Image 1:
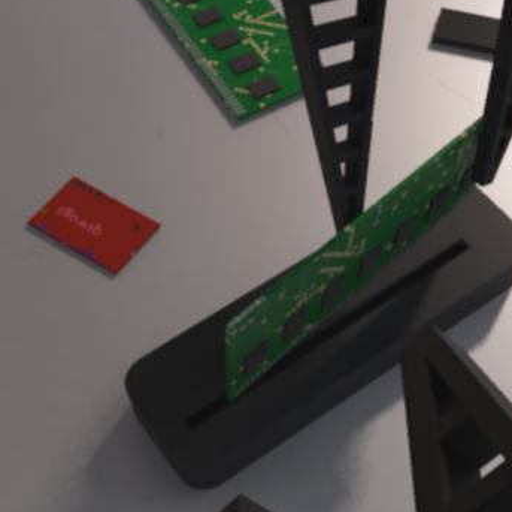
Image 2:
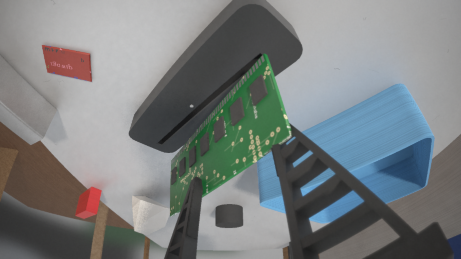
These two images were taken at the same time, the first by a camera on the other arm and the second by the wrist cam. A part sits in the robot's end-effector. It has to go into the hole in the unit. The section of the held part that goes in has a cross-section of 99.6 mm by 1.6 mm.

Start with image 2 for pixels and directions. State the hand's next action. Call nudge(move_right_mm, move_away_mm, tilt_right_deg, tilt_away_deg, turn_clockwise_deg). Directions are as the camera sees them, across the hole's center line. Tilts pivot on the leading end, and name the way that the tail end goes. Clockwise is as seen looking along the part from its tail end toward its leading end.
nudge(-4.4, 6.9, -5, -1, 9)
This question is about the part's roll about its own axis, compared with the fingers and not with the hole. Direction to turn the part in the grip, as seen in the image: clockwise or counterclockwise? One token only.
clockwise
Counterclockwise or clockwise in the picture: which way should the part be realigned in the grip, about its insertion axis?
clockwise
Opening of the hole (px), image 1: (334, 328)
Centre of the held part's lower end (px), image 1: (358, 287)
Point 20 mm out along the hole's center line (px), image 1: (336, 290)
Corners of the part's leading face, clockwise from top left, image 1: (233, 391), (463, 194), (467, 197), (238, 395)
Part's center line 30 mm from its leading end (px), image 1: (372, 226)
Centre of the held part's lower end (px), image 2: (205, 121)
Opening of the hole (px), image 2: (198, 109)
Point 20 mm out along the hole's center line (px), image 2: (196, 137)
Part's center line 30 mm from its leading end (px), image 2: (207, 172)
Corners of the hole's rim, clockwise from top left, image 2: (158, 143), (258, 55), (263, 59), (162, 144)
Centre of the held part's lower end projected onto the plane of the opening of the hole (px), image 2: (207, 102)
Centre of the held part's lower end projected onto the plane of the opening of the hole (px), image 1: (356, 313)
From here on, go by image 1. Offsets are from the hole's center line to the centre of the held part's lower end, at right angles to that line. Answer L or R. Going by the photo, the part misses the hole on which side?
R
